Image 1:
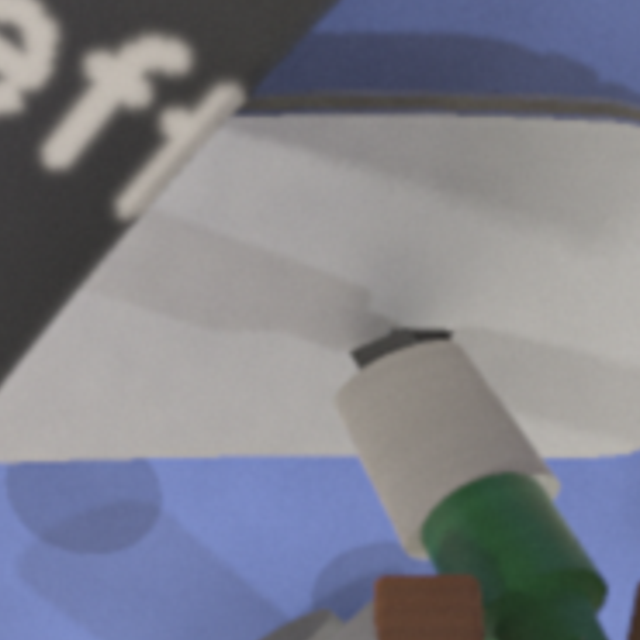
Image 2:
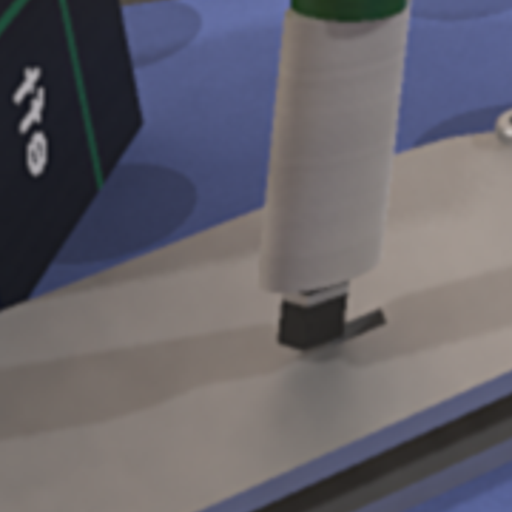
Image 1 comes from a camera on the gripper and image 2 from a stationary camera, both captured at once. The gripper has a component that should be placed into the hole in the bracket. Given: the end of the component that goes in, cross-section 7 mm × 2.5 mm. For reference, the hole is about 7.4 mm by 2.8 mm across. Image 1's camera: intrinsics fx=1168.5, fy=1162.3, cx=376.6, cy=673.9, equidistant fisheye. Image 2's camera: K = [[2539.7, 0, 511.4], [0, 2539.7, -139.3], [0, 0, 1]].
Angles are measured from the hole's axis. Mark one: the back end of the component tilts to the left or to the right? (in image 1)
right
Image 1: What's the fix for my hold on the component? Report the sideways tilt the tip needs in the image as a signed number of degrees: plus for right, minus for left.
16°
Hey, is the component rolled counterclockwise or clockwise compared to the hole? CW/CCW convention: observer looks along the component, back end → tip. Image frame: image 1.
Counterclockwise
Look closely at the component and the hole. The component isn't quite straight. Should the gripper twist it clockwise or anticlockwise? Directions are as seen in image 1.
clockwise
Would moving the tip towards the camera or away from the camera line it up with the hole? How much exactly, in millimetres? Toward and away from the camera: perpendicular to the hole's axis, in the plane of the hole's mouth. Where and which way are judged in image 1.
0 mm
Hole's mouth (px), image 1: (420, 340)
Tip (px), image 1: (381, 347)
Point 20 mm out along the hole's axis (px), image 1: (427, 439)
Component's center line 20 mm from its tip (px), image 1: (439, 442)
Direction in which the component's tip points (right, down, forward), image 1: [-0.28, -0.68, 0.68]
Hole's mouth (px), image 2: (353, 328)
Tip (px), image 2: (313, 339)
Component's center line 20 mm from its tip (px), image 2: (335, 135)
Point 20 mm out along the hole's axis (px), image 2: (322, 140)
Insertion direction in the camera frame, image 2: [0.12, 0.92, 0.38]
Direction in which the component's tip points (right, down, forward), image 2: [-0.12, 0.96, 0.24]
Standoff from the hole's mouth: 1 mm
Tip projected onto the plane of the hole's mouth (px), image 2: (314, 348)
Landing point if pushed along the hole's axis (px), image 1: (381, 343)
